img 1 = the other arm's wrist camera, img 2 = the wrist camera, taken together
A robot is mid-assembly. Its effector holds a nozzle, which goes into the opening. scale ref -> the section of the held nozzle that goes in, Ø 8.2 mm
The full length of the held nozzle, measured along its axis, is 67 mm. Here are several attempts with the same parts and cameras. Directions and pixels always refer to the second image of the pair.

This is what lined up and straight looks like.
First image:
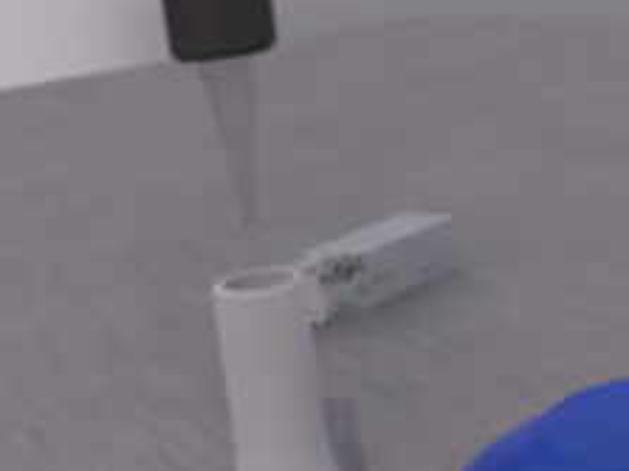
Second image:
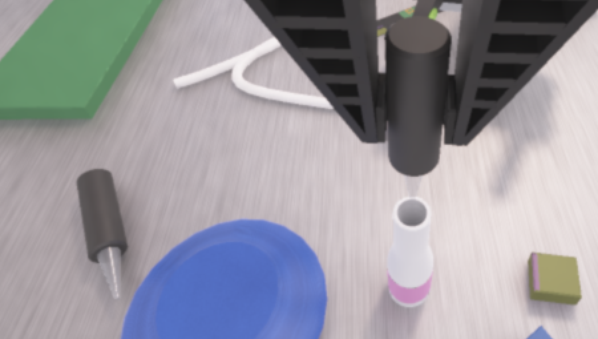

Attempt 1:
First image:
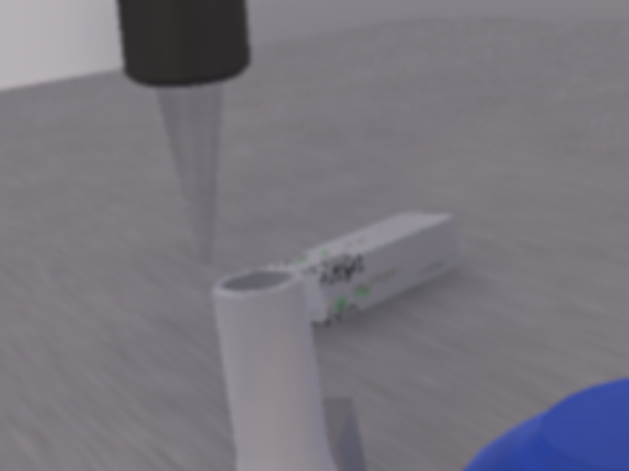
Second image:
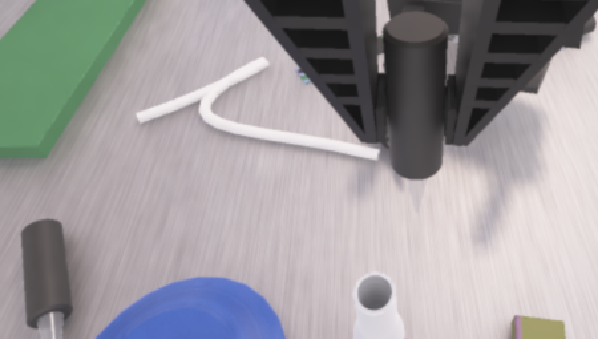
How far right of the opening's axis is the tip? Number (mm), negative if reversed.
13.1
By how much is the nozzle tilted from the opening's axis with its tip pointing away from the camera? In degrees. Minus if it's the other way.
-6
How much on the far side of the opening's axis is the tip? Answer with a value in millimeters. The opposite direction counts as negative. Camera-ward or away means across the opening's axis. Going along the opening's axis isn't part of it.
20.8
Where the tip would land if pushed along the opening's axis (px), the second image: (416, 225)

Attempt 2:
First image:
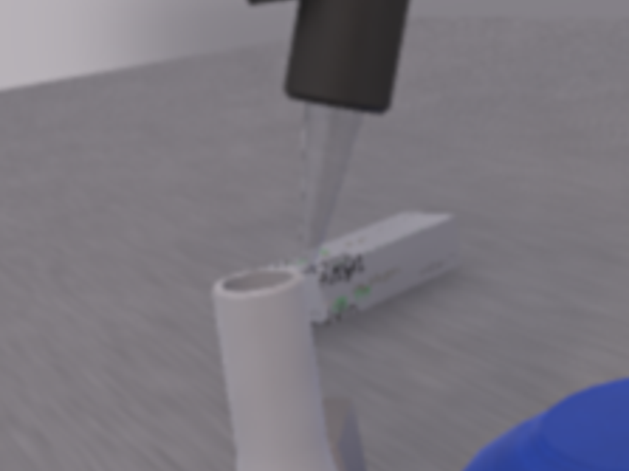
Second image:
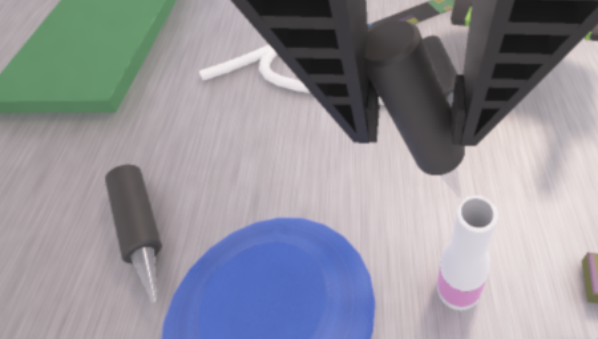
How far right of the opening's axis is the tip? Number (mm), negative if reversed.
-6.4
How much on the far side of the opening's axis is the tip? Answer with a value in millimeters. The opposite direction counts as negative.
3.8
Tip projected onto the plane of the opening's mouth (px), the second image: (459, 197)

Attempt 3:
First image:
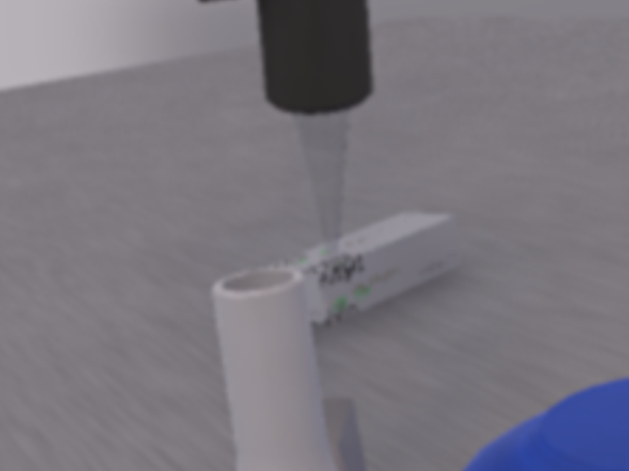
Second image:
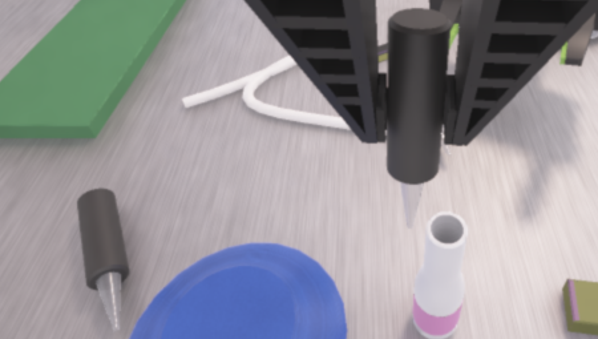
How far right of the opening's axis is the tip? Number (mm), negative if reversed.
-11.2
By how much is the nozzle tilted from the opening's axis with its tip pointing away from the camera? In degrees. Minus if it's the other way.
-11
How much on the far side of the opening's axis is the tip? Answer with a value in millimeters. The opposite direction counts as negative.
-1.5
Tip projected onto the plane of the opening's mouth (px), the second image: (409, 229)
